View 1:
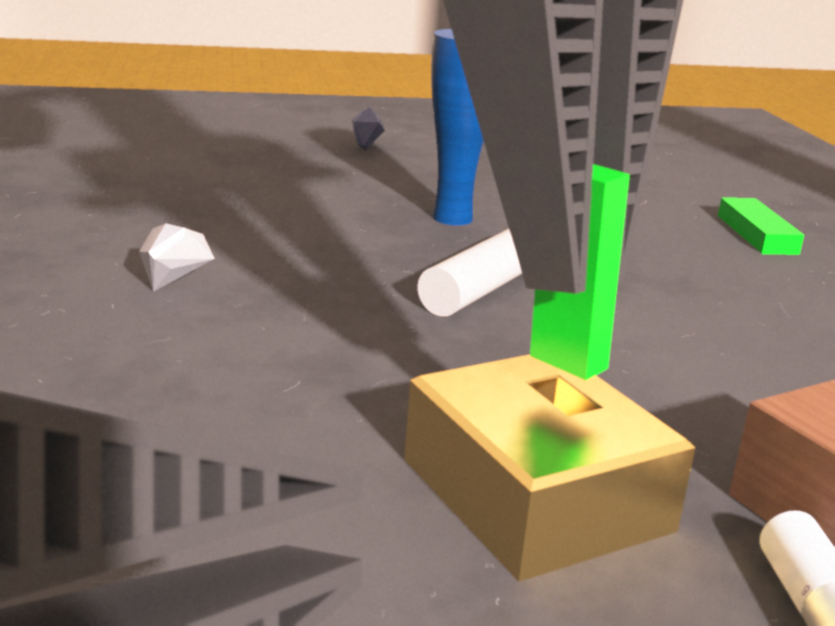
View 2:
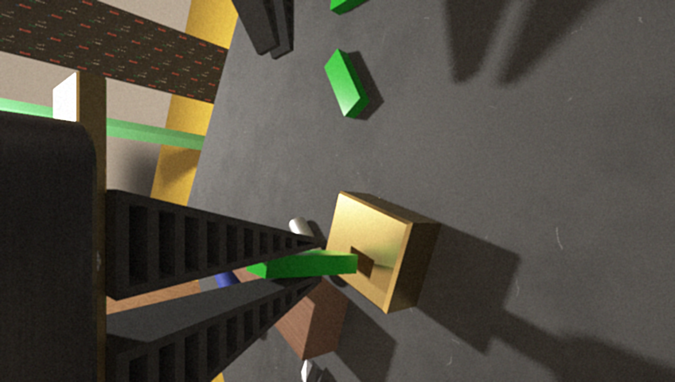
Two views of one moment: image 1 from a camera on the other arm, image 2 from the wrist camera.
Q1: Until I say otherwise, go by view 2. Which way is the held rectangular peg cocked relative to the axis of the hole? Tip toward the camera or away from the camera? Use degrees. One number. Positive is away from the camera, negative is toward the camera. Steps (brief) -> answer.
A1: If it were straight, the held rectangular peg would be seen about 49° from end-on
It's seen about 47° from end-on
Its tail end leans 49 - 47 = 2° toward the camera, so its tip points away from the camera
Final answer: 2
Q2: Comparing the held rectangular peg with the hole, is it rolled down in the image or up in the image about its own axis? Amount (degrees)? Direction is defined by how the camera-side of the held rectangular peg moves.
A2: up, 17°
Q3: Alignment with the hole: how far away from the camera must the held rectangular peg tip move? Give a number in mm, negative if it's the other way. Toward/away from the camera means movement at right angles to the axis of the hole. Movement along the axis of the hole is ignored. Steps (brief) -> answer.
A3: View 2: tip at (345, 261), hole at (359, 262)
View 1: tip at (568, 362), hole at (563, 394)
Let g be the gap along the axis, d the offset away from view 2's camera, and s the offset downward in view 2
s ≈ -1.0 mm
In view 2 it looks 7.5 mm out along the axis: 0.72 g + 0.69 d = 7.5
In view 1 it looks 8.3 mm out along the axis: 0.89 g - 0.17 d + 0.43 s = 8.3
Solving: g = 9.9 mm, d = 0.5 mm
Final answer: -0.5
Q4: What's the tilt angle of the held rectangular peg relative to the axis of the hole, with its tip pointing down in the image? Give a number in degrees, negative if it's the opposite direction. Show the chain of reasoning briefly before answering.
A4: Tip at (345, 261)
30 mm back along its center line: (298, 262)
If it were straight, that would be at (297, 265)
The difference has a component of 3.3 px up in the image
At about 2.19 px/mm, that's 3.3 / 2.19 = 1.5 mm
Its tail end leans asin(1.5 / 30) = 3° that way, so its tip points down in the image
Final answer: 3
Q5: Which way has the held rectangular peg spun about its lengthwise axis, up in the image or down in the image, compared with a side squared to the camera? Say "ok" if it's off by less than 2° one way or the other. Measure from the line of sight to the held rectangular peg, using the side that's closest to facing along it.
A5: down
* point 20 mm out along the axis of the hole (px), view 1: (573, 324)
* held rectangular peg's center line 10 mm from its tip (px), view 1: (571, 327)
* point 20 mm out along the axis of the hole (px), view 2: (331, 264)
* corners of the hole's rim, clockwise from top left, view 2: (351, 246), (373, 261), (369, 278), (347, 263)
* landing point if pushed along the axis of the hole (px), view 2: (359, 260)
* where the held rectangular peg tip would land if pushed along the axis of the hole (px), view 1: (563, 396)
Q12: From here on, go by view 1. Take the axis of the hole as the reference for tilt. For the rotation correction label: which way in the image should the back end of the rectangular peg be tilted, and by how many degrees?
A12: Right, 3°
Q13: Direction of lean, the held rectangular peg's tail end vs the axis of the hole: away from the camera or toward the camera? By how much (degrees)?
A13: toward, 2°
